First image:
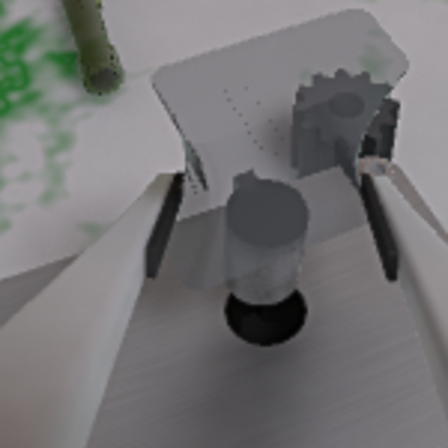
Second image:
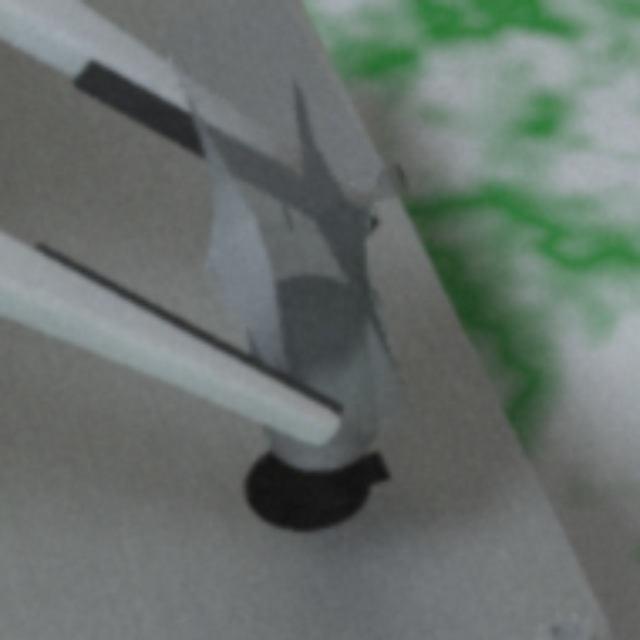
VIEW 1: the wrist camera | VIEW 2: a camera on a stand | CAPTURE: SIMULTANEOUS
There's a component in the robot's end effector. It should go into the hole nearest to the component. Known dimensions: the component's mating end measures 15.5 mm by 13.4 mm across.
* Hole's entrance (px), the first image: [265, 310]
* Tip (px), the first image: [260, 274]
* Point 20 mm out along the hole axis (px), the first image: [265, 246]
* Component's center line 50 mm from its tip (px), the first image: [282, 77]
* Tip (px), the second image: [322, 429]
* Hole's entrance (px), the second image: [307, 485]
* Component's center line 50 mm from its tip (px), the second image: [270, 115]
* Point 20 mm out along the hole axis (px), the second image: [296, 363]
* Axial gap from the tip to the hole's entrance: 8.6 mm
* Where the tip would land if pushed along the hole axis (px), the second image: [327, 480]
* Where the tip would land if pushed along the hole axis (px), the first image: [260, 300]
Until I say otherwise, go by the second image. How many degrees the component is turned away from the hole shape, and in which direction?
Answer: 3° counterclockwise
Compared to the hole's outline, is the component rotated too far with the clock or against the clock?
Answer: against
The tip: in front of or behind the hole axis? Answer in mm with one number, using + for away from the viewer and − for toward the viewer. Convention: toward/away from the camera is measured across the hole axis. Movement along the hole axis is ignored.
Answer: +0.5
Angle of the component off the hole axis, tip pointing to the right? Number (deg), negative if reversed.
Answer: +3
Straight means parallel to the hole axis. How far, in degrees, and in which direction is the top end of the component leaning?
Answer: 3° to the left
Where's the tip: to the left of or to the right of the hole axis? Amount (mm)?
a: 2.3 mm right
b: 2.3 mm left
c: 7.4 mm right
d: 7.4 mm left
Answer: a
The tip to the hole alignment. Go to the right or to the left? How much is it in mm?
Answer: Left, 2.3 mm
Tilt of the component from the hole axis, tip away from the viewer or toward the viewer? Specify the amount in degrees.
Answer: Away, 3 degrees
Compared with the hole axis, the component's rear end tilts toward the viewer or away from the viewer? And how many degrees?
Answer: Toward, 3 degrees
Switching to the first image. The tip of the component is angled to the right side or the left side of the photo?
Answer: It is angled to the left side.
